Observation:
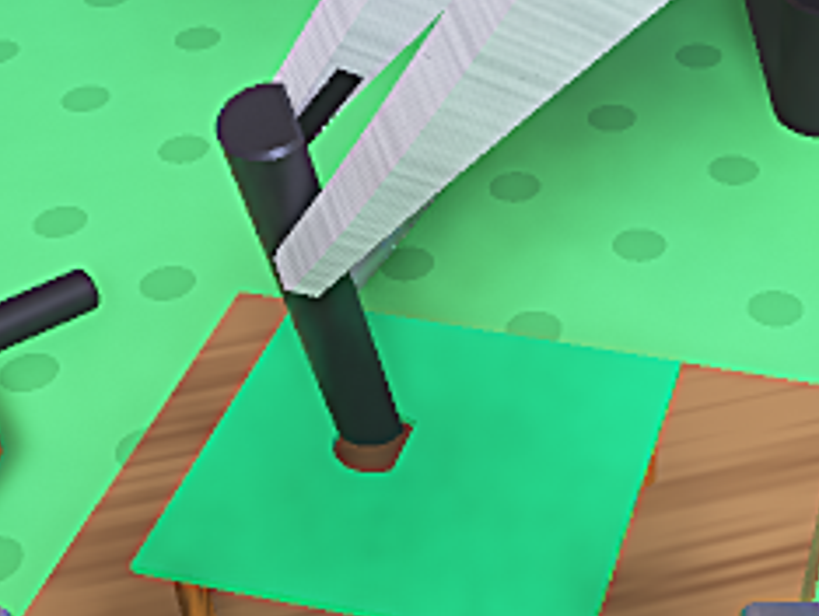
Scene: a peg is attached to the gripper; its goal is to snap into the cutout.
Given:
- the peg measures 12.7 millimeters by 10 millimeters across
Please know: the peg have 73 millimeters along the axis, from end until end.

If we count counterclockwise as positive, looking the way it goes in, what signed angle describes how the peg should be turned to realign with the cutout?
-35°
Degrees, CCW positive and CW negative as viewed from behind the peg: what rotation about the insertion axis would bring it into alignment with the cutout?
-35°
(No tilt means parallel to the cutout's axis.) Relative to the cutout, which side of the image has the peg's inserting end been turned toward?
Right
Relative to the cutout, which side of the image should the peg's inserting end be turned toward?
Left
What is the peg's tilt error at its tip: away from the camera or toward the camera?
The tip is off by 16° away from the camera.
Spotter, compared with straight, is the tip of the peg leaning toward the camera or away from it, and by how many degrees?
Away from the camera, 16°
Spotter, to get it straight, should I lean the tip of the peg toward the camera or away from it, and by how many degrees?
Toward the camera, 16°
